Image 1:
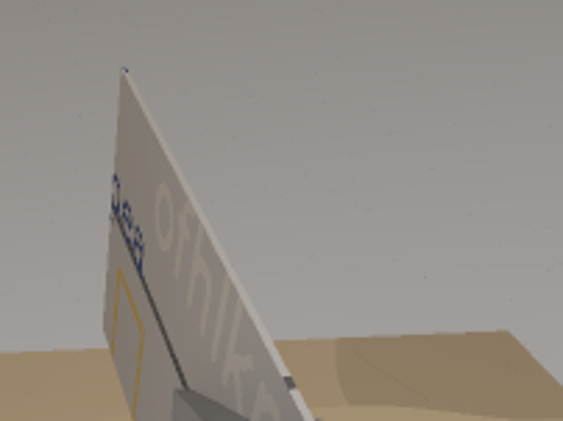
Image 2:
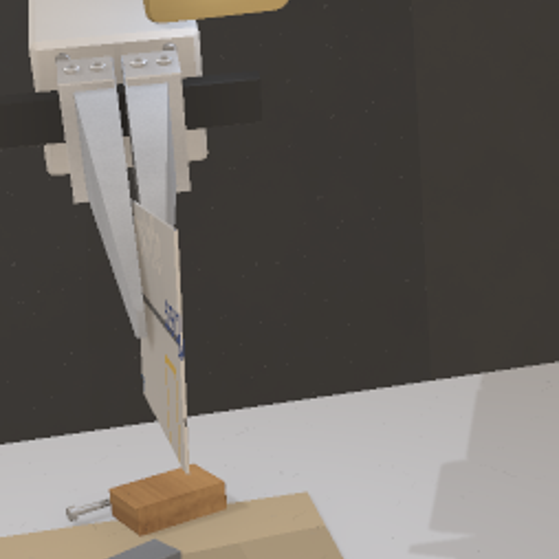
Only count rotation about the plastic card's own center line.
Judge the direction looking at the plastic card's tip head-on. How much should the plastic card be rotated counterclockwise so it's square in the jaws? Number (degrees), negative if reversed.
3
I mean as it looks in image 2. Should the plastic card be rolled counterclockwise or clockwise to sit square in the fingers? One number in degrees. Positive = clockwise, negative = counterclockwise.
-3
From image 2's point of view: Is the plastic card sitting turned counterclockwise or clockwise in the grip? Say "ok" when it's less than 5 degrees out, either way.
ok
